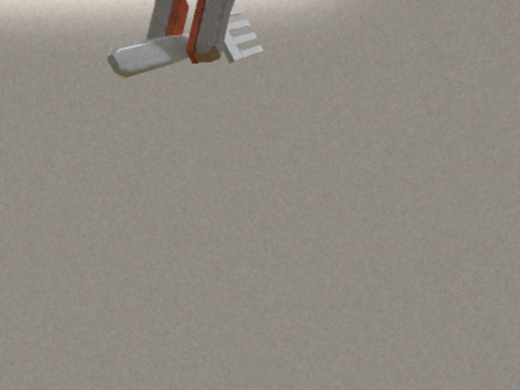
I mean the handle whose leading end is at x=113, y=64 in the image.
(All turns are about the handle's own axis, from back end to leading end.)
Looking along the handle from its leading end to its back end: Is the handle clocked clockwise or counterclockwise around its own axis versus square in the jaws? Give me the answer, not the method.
Counterclockwise
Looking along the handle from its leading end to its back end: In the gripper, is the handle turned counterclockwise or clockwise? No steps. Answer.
Counterclockwise
